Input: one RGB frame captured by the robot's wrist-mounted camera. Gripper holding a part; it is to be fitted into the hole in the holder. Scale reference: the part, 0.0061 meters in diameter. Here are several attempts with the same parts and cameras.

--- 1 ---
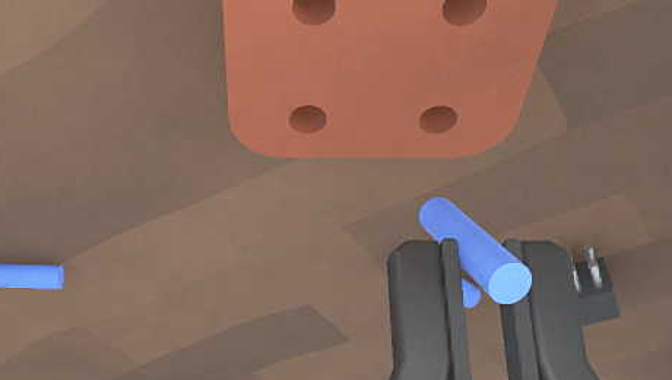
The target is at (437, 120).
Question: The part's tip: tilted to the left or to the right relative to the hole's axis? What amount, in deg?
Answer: left, 16.7 deg

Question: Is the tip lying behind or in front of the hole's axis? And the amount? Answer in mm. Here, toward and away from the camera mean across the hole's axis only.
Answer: in front, 2 mm

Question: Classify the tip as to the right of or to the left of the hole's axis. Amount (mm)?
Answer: left, 3 mm
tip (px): (436, 214)
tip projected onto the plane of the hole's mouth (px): (420, 116)

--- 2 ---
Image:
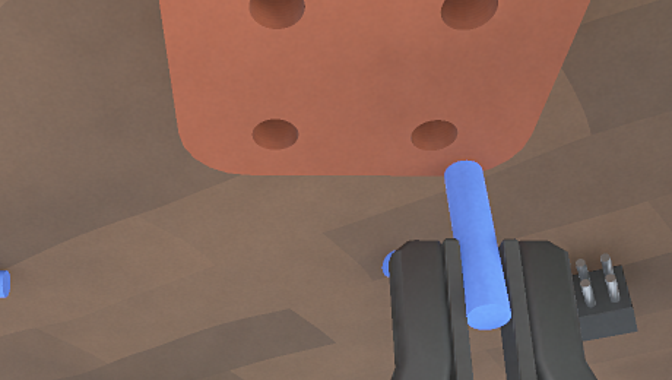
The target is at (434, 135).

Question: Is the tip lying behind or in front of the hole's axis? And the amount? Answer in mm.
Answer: behind, 10 mm

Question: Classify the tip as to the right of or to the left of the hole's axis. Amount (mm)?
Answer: right, 4 mm
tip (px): (463, 174)
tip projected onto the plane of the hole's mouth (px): (462, 171)

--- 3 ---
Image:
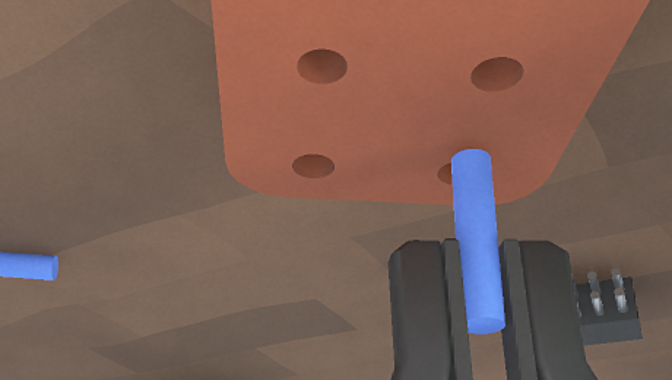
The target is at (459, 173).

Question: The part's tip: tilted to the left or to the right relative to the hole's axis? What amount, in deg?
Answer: 0.0 deg

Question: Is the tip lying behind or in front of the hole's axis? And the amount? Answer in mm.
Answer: in front, 6 mm

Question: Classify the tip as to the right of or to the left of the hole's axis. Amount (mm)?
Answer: right, 2 mm
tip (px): (470, 160)
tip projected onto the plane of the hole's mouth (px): (470, 152)

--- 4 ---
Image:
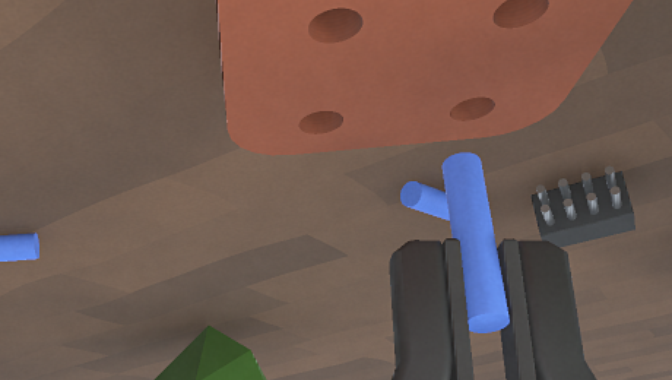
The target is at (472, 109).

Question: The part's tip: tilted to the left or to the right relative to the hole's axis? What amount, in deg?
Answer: right, 1.8 deg

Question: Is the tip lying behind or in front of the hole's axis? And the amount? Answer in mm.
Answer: behind, 3 mm

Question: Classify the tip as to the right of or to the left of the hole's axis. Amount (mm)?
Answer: left, 3 mm
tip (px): (461, 164)
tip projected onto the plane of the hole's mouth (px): (452, 122)

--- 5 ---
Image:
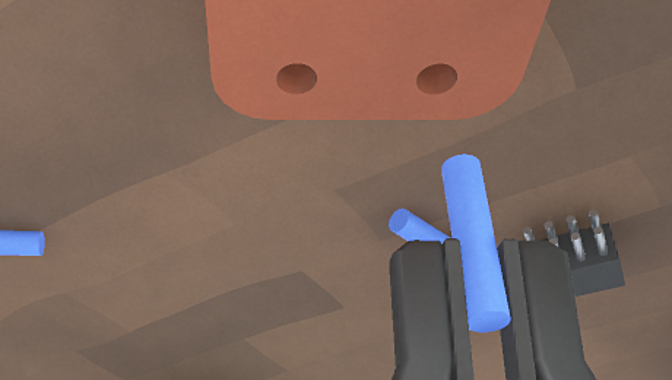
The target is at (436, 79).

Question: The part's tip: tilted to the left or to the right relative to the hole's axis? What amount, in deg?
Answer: 0.0 deg

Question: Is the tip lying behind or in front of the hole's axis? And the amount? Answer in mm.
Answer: behind, 1 mm

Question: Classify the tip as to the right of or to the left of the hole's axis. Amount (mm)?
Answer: right, 1 mm
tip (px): (460, 167)
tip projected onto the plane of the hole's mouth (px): (445, 82)

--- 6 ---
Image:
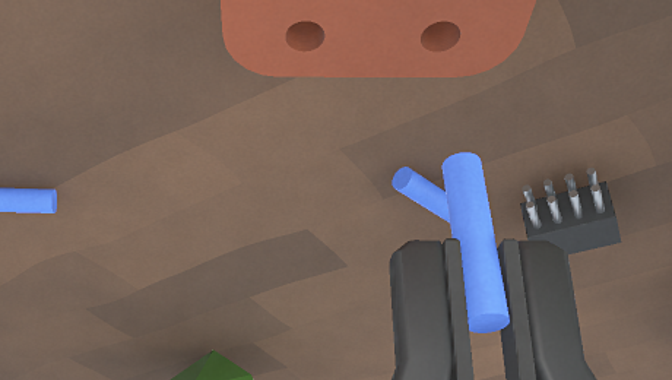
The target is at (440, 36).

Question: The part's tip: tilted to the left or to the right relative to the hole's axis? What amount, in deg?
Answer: 0.0 deg

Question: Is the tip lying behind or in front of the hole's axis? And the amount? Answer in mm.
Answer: 0 mm

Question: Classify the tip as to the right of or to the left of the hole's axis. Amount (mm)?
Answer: 0 mm
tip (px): (461, 164)
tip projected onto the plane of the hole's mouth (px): (440, 36)

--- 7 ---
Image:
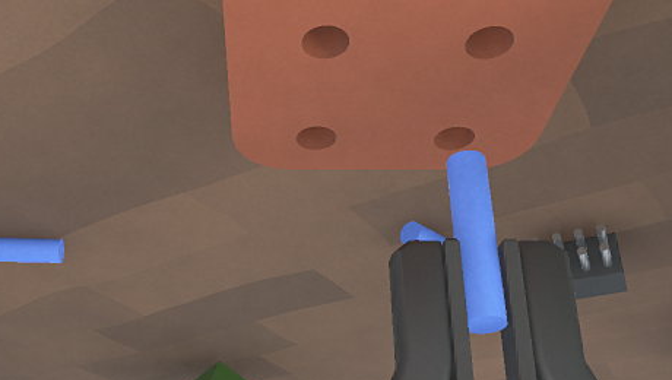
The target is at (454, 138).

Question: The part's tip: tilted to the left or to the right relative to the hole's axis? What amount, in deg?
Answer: right, 0.5 deg

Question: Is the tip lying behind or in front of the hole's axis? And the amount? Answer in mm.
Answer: in front, 9 mm

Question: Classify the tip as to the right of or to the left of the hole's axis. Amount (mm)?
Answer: right, 1 mm
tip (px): (465, 162)
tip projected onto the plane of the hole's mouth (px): (458, 105)

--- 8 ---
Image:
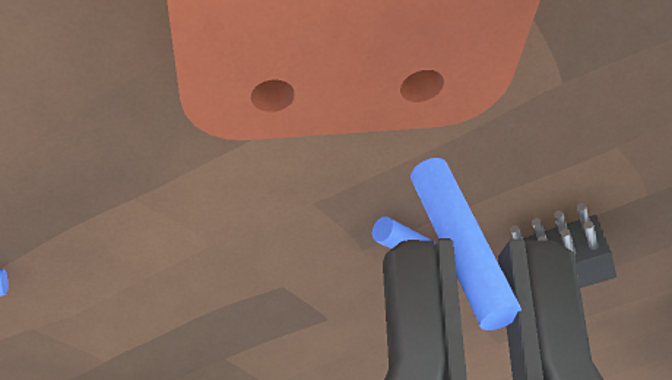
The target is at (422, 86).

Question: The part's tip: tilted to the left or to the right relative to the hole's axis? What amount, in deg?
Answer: left, 9.0 deg

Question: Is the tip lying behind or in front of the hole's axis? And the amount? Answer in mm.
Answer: behind, 6 mm

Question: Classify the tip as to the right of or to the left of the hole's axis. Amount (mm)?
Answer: left, 2 mm
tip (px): (428, 171)
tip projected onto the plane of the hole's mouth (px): (414, 115)
